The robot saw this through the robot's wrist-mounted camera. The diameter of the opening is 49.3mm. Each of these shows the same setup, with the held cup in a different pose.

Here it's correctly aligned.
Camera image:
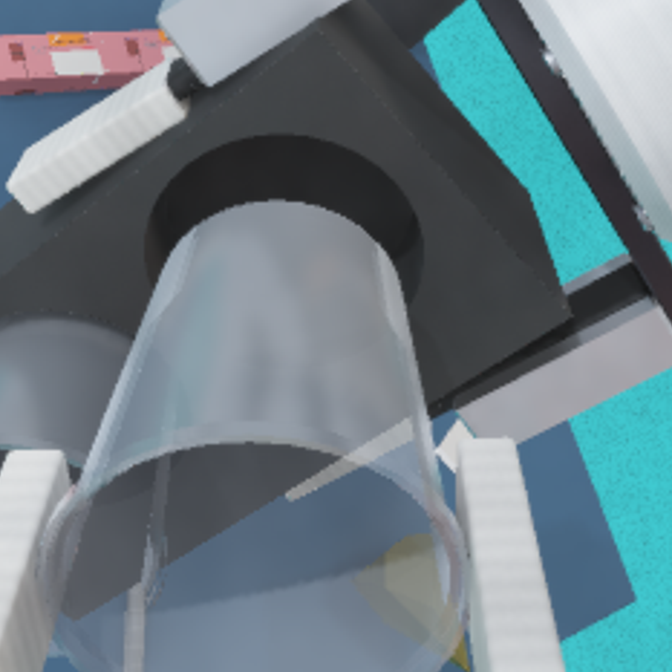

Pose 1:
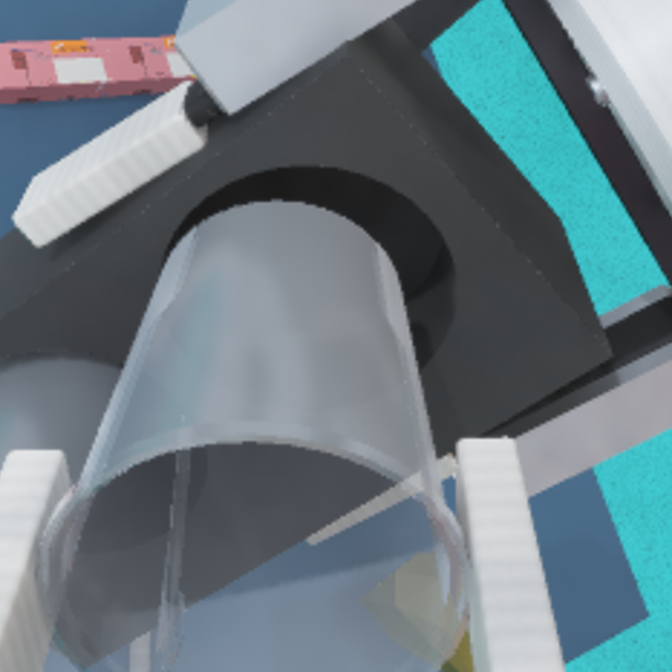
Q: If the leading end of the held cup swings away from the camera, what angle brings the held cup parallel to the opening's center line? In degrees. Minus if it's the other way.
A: 0

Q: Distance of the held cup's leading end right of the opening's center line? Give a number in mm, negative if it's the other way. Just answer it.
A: -4

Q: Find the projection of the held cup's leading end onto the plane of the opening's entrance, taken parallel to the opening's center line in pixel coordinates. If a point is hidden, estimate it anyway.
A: x=280, y=298

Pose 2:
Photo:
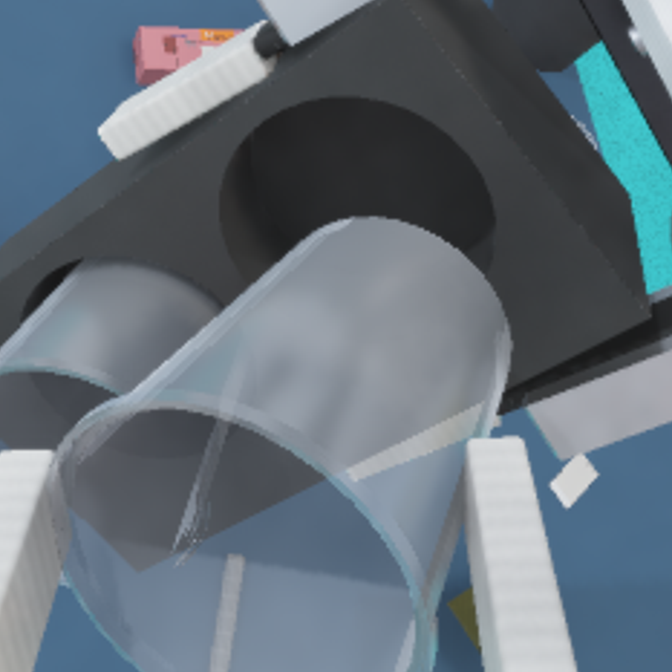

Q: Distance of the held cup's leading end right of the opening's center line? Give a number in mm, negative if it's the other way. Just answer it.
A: 10

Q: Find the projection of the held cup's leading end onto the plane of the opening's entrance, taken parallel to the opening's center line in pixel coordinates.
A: x=403, y=270

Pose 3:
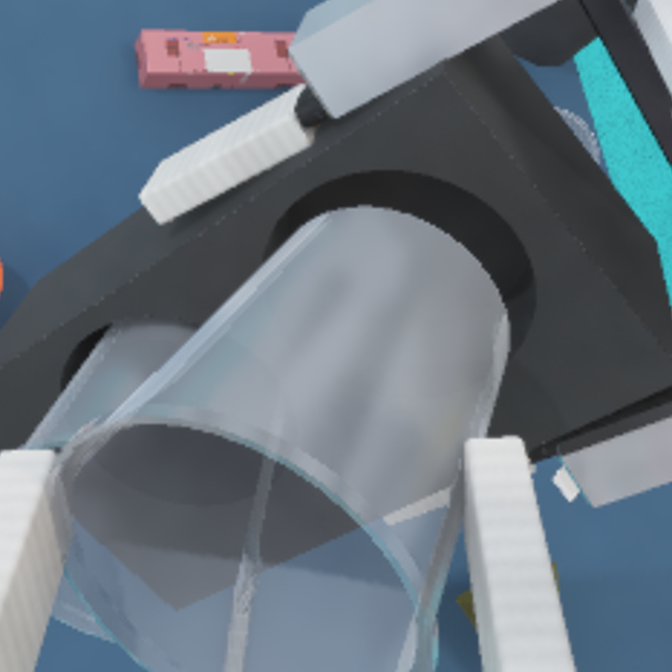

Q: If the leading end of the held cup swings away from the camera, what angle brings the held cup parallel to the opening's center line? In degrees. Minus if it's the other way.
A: 2

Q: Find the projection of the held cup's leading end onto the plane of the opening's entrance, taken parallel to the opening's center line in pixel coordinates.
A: x=398, y=259
